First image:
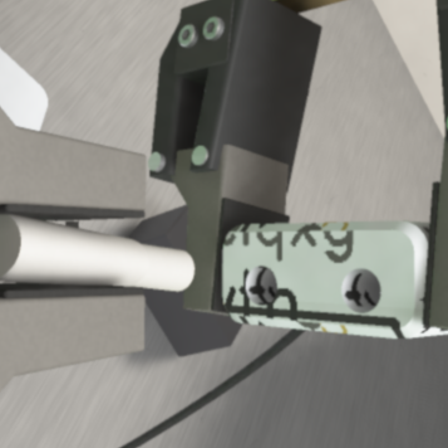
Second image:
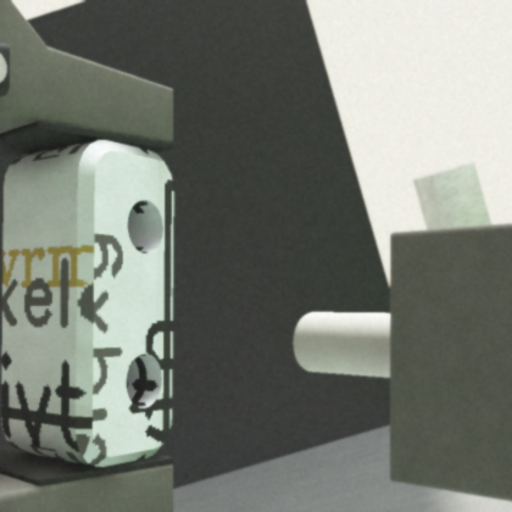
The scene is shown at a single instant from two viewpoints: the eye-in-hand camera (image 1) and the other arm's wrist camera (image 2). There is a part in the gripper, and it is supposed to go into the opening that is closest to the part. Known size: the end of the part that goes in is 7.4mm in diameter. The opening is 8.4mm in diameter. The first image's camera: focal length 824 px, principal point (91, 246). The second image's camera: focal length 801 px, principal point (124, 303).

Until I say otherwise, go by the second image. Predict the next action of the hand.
Swing the part's back end 6° away from the camera, pivoting on its tip. Move the part 6.9 mm down in the image and 4.0 mm away from the camera. Then push it straight in.
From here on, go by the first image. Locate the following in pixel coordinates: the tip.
(180, 270)
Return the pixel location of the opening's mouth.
(261, 285)
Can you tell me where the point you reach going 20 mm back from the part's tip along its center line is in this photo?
(93, 259)
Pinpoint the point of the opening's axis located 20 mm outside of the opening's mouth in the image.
(193, 287)
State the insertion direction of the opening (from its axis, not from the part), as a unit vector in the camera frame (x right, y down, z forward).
[0.78, 0.01, 0.62]
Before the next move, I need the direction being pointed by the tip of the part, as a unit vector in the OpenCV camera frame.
[0.78, 0.11, 0.62]
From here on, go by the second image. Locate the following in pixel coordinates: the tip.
(310, 342)
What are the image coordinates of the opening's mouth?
(144, 380)
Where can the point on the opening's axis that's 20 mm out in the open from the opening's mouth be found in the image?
(253, 390)
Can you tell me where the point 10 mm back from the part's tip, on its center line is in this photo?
(382, 345)
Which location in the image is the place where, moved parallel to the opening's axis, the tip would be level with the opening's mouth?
(129, 335)
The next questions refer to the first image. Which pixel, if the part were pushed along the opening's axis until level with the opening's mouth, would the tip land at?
(289, 269)
